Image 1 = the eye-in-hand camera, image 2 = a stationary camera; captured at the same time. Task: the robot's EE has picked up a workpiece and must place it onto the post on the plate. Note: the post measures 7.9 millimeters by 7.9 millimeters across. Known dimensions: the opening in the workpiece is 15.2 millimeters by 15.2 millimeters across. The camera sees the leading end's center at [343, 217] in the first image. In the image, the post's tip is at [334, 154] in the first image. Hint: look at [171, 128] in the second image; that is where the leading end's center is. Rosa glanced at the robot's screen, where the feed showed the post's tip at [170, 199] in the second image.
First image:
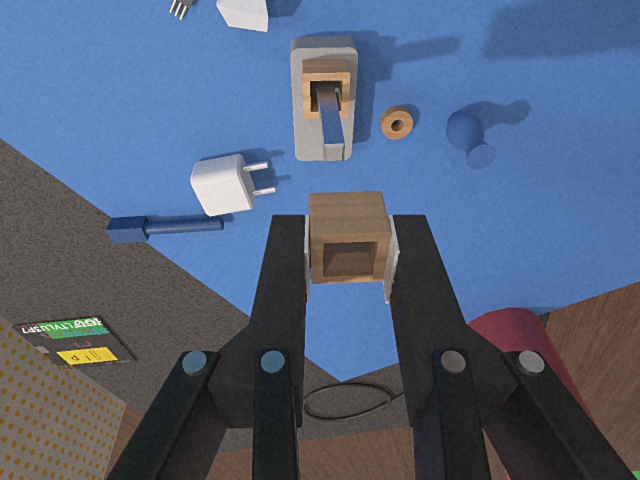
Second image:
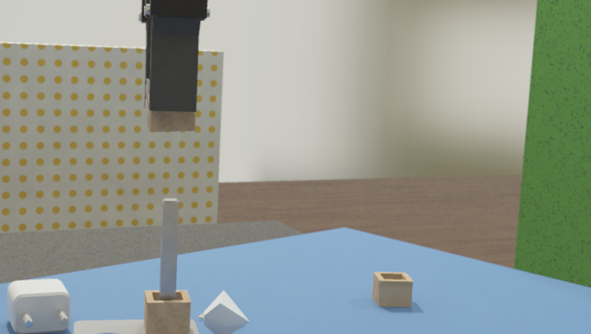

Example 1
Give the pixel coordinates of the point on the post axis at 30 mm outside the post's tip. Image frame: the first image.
[341, 203]
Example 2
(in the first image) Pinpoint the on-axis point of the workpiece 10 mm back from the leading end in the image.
[346, 240]
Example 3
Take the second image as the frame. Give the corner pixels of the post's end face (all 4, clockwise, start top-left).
[164, 198], [175, 198], [177, 200], [165, 200]
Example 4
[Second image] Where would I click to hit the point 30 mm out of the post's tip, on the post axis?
[172, 141]
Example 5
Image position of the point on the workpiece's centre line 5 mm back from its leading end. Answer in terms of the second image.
[171, 119]
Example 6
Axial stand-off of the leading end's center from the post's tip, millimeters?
36.3 mm
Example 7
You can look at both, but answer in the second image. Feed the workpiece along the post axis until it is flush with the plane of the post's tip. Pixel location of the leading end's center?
[169, 199]
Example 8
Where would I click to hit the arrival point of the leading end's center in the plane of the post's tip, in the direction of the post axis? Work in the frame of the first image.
[334, 156]
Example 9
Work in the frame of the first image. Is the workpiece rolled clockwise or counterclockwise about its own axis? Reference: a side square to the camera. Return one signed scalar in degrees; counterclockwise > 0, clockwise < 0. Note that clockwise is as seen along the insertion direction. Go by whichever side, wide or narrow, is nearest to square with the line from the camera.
-8
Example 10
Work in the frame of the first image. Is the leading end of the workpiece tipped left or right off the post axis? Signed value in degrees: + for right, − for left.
0
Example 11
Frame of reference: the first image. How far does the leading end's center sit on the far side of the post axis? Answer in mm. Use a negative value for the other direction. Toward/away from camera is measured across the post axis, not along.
0.8
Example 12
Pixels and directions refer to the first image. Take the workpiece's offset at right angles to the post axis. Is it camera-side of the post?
No.
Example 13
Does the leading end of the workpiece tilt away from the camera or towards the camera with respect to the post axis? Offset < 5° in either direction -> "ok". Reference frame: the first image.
ok
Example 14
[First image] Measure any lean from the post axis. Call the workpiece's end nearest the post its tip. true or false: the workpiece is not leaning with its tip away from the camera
true
